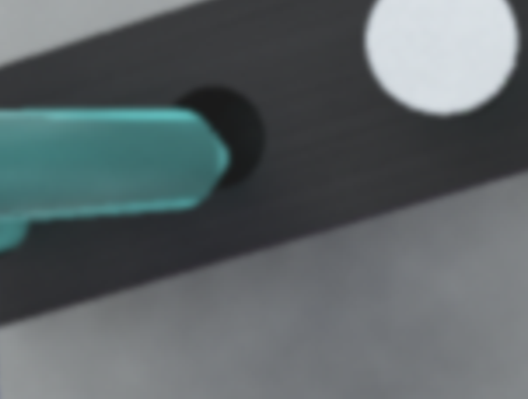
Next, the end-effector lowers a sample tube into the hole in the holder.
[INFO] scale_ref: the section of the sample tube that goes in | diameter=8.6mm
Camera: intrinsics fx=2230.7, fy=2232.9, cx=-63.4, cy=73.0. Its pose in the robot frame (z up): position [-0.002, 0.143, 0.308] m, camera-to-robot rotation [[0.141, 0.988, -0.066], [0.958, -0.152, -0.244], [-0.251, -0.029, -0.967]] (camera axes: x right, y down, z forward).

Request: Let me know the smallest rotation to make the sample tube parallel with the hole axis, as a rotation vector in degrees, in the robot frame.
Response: [-20, 2, 0]
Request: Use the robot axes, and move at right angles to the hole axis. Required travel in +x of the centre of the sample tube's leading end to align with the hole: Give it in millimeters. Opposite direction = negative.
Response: -2.0
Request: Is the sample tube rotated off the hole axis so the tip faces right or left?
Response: right
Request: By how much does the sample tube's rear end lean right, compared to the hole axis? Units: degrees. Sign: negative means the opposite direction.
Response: -20.5
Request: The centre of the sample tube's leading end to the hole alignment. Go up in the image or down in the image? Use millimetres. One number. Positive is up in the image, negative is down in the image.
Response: 1.8
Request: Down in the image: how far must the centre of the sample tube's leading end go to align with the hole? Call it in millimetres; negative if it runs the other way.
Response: -1.8
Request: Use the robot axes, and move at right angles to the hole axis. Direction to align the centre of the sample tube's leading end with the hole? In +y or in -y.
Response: -y
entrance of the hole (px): (213, 137)
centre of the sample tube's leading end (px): (217, 157)
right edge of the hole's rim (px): (265, 137)
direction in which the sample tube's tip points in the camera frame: [0.57, 0.01, 0.82]
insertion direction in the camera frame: [0.25, 0.03, 0.97]
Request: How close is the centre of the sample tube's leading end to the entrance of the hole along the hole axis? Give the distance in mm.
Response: Hard to tell from nearly end-on: probably 0 to 19 mm. A look from the side would settle it.
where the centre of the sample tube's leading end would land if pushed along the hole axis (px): (227, 157)
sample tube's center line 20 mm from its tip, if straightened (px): (185, 159)
